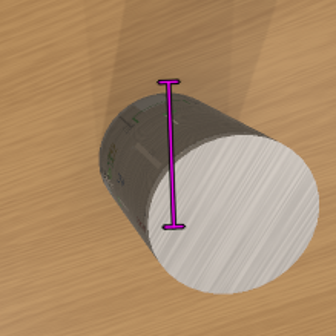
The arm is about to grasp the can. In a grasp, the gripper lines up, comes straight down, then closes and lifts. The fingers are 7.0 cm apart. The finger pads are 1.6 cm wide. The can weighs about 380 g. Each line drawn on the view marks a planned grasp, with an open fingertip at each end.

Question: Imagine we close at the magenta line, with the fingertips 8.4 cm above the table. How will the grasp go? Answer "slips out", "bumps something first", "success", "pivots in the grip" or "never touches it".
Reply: bumps something first
